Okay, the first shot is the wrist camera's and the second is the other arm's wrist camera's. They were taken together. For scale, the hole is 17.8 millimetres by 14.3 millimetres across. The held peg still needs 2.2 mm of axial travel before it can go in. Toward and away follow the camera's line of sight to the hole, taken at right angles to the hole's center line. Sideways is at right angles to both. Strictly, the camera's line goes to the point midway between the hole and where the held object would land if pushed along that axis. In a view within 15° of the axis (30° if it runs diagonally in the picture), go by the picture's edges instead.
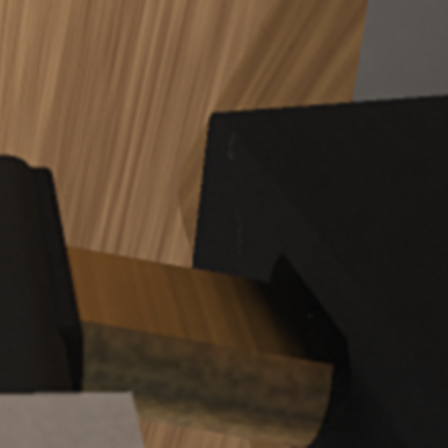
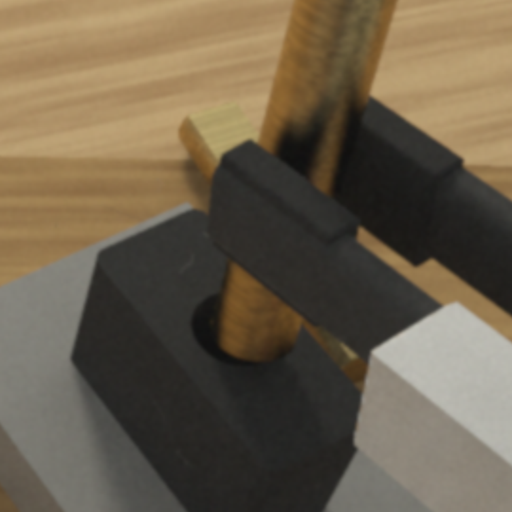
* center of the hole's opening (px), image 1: [306, 334]
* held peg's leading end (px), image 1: [305, 363]
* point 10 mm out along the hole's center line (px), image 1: [219, 345]
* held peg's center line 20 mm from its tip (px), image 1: [117, 329]
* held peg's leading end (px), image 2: [252, 336]
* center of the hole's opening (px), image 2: [236, 328]
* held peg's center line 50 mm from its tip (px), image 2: [315, 108]
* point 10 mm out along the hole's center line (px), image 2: [249, 297]
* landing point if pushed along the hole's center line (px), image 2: [249, 343]
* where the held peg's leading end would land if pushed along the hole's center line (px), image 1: [325, 360]
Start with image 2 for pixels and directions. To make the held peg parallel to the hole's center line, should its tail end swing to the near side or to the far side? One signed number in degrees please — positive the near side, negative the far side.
15
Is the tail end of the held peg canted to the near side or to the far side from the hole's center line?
far side
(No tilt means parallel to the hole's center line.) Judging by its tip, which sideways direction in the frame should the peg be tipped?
Left
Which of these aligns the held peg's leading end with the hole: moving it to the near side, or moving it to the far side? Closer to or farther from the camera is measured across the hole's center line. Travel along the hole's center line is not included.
far side
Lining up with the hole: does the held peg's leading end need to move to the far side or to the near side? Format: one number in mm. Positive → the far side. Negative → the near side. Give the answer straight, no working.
2.3
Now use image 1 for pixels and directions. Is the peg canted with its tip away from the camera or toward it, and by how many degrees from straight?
Tip toward the camera, 4°
